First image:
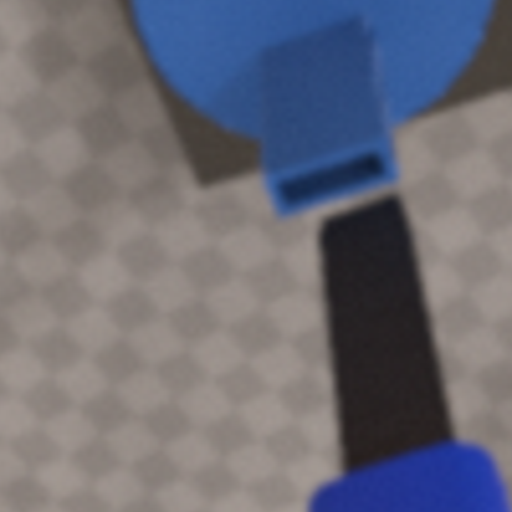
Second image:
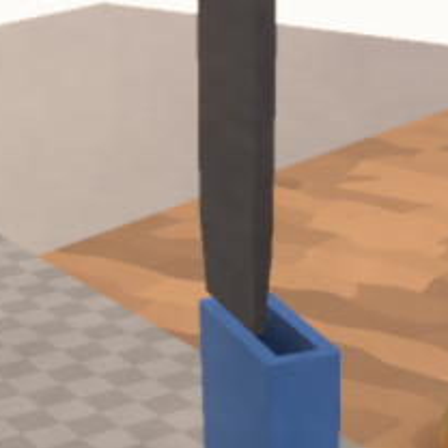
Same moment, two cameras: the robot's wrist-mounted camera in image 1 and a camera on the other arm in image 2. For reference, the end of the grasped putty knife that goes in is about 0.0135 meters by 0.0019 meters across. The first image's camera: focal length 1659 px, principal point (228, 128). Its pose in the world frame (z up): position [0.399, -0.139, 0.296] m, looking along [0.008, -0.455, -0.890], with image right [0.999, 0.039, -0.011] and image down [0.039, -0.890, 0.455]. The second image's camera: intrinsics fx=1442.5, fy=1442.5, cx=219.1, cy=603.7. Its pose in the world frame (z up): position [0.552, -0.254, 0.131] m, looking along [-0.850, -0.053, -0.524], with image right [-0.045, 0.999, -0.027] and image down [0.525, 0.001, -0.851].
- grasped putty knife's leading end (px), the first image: (360, 207)
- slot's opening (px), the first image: (331, 178)
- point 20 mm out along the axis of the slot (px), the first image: (337, 249)
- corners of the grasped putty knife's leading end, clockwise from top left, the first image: (319, 218), (399, 190), (401, 196), (321, 223)
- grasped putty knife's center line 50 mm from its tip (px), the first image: (391, 405)
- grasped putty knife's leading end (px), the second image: (234, 311)
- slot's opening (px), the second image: (266, 324)
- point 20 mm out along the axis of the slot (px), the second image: (264, 114)
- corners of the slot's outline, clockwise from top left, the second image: (217, 302), (257, 296), (319, 349), (276, 356)
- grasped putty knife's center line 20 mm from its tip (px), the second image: (234, 92)
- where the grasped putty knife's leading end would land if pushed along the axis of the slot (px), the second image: (234, 341)
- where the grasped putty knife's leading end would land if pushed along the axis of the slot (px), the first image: (359, 197)
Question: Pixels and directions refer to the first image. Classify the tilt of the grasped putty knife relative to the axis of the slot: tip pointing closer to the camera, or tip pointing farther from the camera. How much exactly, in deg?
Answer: farther, 1°
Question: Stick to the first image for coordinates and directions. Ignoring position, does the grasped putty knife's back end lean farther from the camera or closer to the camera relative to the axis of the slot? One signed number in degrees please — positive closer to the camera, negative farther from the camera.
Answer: +1
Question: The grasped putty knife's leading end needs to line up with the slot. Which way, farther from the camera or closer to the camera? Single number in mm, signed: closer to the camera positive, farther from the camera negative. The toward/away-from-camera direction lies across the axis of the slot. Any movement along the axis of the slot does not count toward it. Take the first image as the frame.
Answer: +3.6
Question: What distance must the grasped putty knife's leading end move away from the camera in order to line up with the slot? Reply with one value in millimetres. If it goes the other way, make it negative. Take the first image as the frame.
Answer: -3.6
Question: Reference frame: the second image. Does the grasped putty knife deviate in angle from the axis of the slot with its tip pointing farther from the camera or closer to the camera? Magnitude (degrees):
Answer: farther, 1°
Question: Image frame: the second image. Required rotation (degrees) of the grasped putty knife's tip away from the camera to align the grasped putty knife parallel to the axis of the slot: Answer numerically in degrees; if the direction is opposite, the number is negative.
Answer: -1
